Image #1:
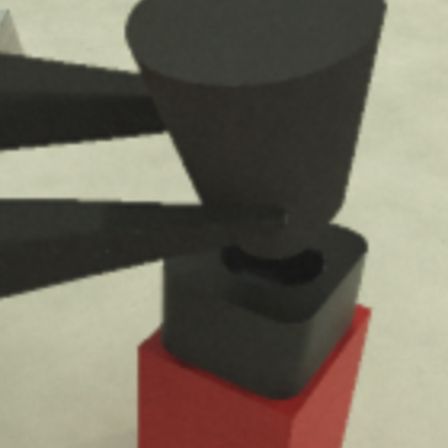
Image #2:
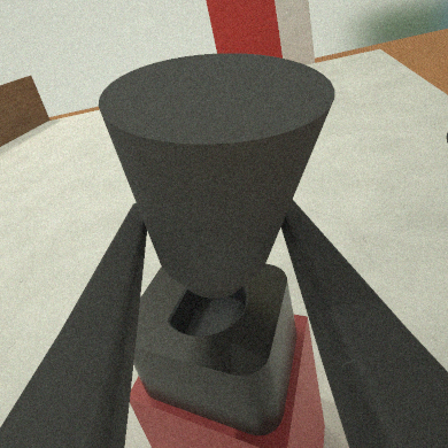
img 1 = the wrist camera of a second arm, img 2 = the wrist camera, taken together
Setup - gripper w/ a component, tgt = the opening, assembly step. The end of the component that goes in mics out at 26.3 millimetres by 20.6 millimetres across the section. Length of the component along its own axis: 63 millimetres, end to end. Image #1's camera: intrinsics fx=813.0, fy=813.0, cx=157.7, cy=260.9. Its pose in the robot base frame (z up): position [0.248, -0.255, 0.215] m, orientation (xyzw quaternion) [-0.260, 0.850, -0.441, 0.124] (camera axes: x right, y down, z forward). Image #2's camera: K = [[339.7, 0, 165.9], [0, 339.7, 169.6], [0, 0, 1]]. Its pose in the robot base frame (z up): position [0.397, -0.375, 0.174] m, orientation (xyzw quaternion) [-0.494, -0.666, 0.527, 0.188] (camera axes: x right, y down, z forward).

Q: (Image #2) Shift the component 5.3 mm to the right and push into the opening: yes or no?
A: No. That move goes the wrong way. Tilt the component's tail end 10° to the left and 12° away from the viewer, pivoting on its lower end. Shift the component 5.3 mm to the left. Then slide it straight in.
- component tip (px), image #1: (276, 228)
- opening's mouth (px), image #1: (272, 254)
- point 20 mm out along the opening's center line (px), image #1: (280, 191)
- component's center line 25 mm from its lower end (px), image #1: (267, 154)
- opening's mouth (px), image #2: (204, 299)
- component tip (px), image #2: (212, 269)
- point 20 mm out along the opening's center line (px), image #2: (190, 253)
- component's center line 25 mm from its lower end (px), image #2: (212, 211)
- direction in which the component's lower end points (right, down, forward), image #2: [0.07, 0.83, 0.55]
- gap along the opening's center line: 12.1 mm
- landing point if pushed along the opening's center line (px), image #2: (219, 296)
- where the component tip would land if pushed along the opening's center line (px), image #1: (271, 265)
